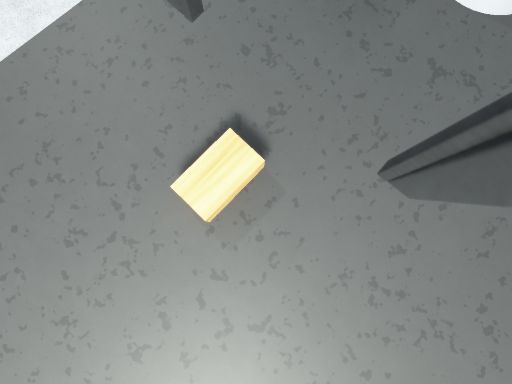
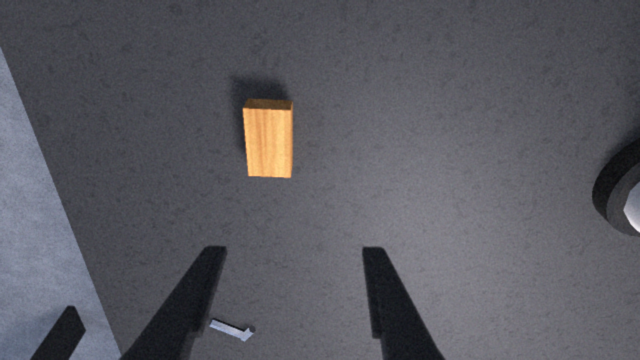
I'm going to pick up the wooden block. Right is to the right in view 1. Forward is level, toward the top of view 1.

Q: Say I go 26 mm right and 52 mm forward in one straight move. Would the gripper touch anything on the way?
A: No
